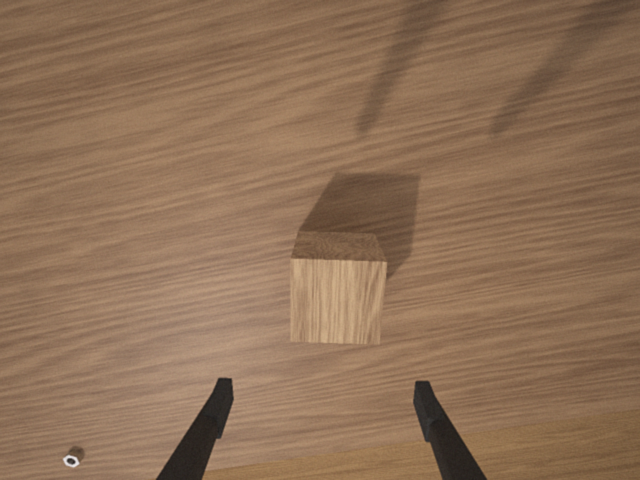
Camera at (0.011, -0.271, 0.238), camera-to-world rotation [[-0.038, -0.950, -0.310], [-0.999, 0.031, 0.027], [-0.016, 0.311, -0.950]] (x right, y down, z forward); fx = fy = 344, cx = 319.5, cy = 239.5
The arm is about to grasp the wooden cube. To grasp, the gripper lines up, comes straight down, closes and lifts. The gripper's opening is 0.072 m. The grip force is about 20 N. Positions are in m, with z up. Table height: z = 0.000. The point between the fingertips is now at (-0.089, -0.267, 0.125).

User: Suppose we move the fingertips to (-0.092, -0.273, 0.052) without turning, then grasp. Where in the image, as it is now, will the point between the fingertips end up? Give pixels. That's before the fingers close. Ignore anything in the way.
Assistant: (333, 305)

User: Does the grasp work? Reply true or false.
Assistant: true

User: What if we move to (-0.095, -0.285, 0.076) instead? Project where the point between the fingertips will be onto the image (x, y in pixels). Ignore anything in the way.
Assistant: (356, 332)

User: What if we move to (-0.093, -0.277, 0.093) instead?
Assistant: (345, 348)

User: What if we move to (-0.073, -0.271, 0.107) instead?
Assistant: (331, 328)

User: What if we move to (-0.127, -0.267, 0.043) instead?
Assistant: (326, 346)

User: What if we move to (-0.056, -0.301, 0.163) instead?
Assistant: (447, 389)

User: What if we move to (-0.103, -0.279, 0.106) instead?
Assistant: (351, 383)

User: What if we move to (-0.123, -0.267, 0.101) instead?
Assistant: (325, 410)
